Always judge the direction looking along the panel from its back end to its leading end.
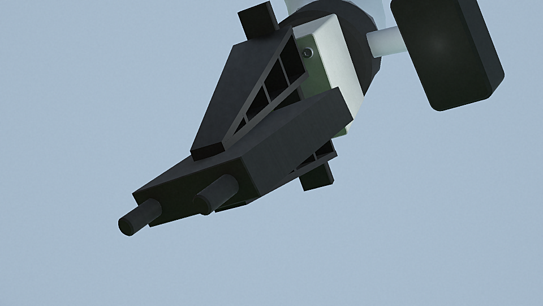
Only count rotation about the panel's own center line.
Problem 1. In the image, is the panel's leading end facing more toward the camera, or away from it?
toward
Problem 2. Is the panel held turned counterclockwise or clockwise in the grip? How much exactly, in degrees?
7° clockwise
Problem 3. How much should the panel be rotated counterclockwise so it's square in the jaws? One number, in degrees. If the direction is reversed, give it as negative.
7
